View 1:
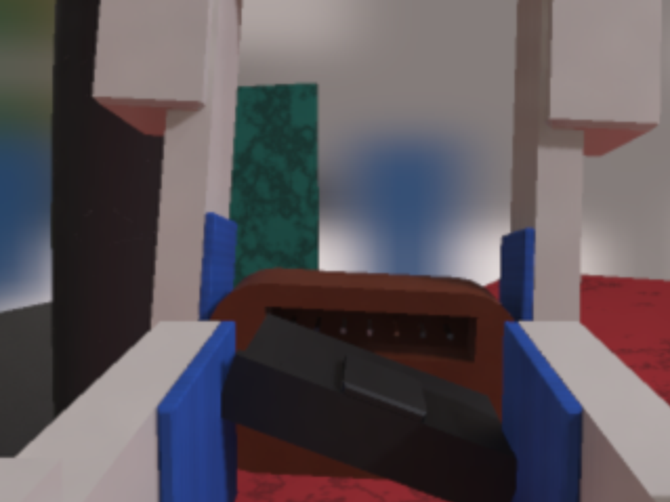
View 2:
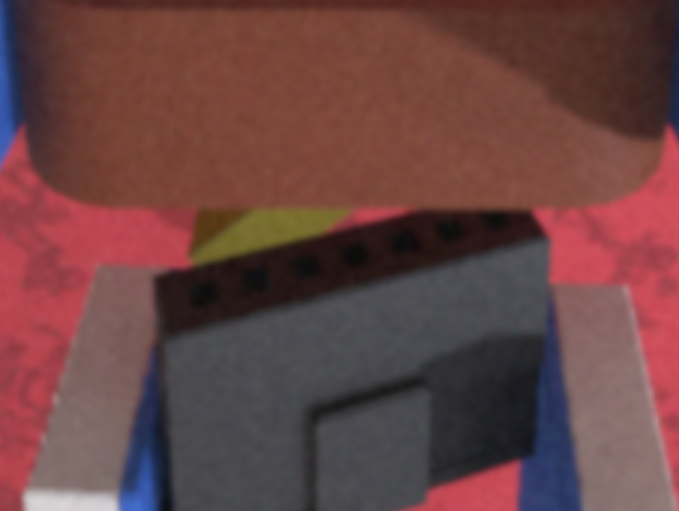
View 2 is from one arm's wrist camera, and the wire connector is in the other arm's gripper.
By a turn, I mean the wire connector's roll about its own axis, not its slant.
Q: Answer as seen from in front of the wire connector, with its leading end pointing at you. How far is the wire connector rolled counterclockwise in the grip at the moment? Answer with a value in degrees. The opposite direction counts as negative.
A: +21
